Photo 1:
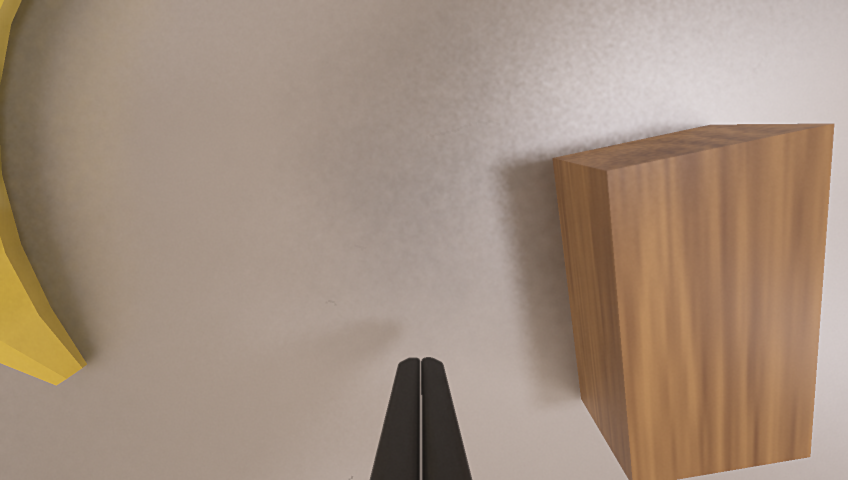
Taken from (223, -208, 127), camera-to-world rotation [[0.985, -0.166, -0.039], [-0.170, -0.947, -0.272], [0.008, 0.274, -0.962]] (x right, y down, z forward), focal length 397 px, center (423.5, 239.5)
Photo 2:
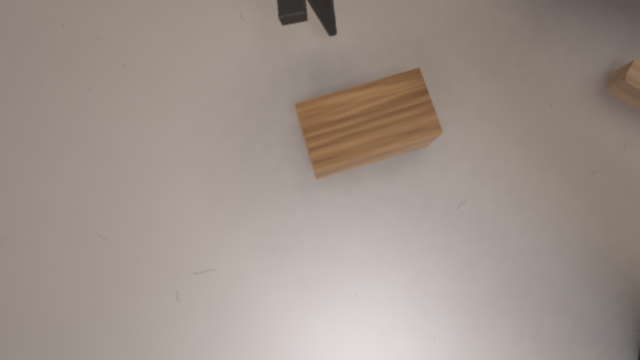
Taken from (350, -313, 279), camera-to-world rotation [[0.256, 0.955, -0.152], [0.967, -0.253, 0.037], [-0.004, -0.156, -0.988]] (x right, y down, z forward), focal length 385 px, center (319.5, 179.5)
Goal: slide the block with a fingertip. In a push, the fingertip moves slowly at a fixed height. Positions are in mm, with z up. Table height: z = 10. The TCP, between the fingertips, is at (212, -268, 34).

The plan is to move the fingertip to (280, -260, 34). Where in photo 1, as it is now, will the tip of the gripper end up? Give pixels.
(674, 294)

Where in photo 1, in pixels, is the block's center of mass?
(673, 298)

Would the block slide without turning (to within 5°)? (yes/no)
no

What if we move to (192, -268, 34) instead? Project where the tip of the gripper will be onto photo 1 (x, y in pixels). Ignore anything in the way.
(345, 376)
